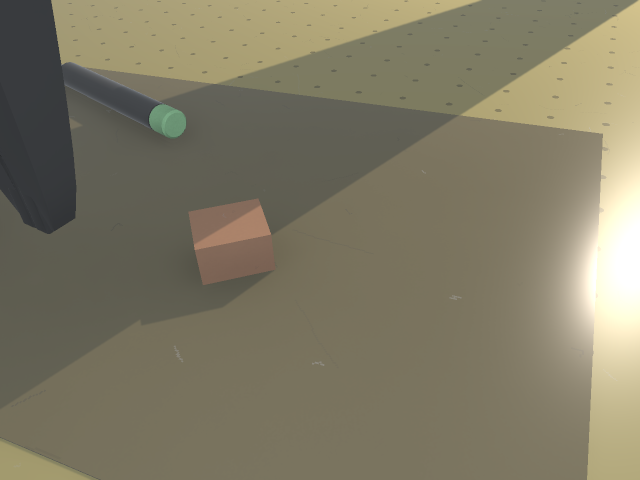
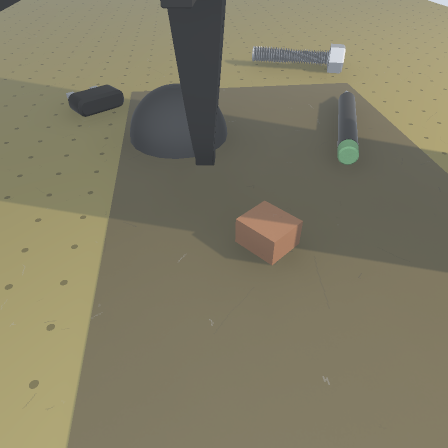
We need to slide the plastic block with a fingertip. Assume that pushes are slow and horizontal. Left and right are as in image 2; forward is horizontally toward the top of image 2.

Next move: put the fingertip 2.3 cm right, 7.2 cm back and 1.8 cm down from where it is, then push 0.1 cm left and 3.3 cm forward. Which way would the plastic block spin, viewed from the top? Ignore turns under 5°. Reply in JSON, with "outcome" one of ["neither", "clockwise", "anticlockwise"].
{"outcome": "clockwise"}
